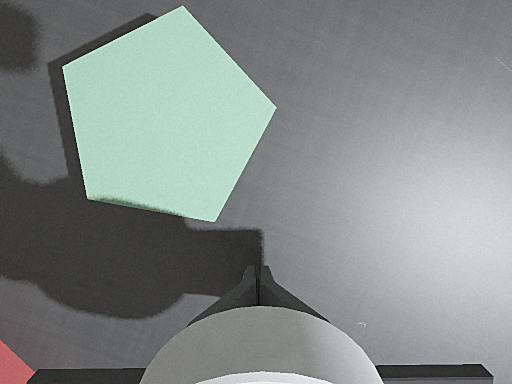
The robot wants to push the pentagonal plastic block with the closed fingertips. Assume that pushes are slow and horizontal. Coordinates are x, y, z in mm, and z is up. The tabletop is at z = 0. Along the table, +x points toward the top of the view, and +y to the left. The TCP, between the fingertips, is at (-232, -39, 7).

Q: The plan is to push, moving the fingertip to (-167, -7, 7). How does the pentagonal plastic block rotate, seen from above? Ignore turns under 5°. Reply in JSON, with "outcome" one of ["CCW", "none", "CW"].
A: {"outcome": "none"}
